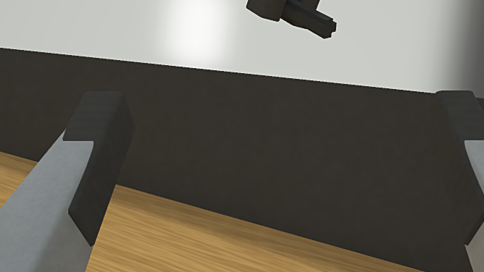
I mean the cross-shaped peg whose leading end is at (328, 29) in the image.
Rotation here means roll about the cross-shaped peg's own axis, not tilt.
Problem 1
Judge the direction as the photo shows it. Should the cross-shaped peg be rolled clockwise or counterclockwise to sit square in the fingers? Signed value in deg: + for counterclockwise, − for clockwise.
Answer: -22
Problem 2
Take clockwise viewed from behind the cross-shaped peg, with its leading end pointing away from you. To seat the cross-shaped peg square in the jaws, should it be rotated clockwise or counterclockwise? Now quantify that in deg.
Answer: 22° counterclockwise
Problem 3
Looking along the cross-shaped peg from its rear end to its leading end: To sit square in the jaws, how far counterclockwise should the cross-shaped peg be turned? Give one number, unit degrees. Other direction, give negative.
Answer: 22
